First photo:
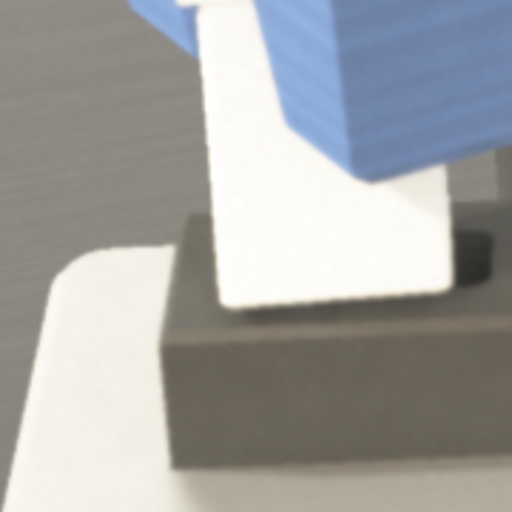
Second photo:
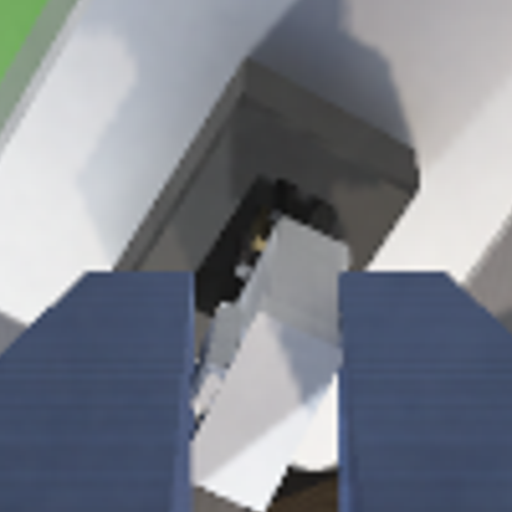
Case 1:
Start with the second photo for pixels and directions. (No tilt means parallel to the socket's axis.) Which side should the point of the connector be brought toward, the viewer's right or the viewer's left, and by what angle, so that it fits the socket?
The viewer's left, 3.8°
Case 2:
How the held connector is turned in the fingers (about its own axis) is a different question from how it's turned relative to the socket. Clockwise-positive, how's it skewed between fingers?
+24.5°
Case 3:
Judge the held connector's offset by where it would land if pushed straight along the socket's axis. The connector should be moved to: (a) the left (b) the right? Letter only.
a
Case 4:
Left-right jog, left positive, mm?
1.6 mm
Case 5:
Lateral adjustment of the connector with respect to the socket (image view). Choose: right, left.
Left
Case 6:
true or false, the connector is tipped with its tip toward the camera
false
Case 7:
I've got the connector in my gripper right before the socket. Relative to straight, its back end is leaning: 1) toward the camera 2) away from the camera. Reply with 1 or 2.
1
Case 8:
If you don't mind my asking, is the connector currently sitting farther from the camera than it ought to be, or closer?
farther
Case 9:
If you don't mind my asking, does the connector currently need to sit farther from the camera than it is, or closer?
closer
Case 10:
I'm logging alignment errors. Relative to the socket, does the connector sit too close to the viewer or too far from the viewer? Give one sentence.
It sits too far from the viewer.
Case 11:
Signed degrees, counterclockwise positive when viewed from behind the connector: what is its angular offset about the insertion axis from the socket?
+5.9
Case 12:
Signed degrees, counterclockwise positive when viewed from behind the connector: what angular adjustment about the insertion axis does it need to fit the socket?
-5.9
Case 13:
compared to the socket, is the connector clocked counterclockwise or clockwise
counterclockwise
